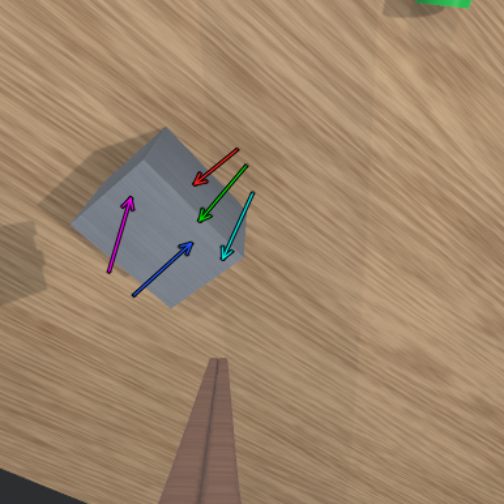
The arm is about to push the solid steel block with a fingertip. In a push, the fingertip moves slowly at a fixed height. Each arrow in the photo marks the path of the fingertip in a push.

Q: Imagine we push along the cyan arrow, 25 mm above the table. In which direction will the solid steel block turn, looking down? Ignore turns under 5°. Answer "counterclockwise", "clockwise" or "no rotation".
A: clockwise
